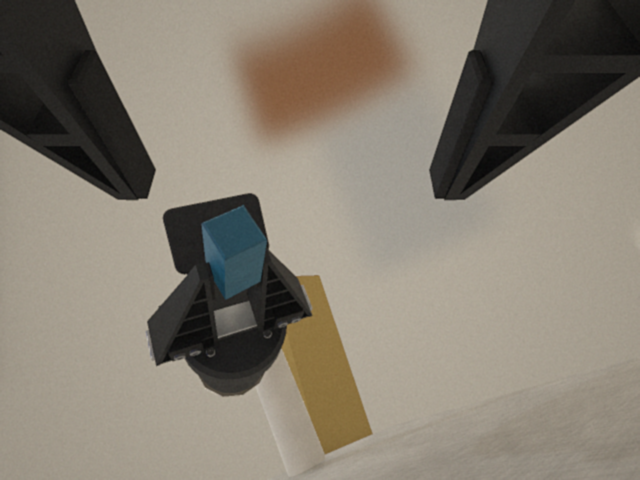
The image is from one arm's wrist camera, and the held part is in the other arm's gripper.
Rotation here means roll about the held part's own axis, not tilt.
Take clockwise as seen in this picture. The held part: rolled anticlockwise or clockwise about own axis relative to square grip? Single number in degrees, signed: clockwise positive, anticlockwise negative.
-13
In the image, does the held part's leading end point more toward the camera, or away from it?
toward
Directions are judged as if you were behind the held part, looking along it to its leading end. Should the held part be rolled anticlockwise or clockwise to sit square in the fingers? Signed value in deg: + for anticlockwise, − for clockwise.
13
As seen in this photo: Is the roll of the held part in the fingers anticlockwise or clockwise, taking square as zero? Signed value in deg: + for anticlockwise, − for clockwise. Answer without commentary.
13
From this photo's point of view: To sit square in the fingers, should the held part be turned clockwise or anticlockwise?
clockwise
